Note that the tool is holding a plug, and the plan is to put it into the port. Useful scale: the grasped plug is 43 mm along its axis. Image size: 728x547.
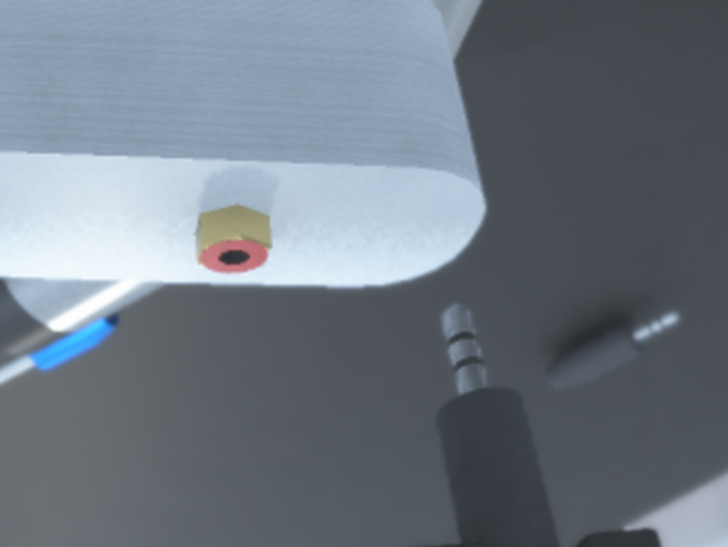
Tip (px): (454, 311)
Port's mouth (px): (234, 257)
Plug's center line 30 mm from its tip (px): (508, 540)
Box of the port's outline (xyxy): [218, 249, 249, 264]
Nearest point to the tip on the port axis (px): (237, 313)
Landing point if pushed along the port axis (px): (445, 257)
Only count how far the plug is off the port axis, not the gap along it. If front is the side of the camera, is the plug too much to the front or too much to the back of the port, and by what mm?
Too much to the back, 7 mm.
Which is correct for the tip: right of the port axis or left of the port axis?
Right
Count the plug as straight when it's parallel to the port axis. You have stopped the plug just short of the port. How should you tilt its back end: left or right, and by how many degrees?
Left, 3°
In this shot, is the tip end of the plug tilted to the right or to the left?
It's tilted to the left.
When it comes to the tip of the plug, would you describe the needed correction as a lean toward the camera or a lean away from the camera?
Toward
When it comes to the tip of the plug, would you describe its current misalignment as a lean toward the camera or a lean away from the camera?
Away
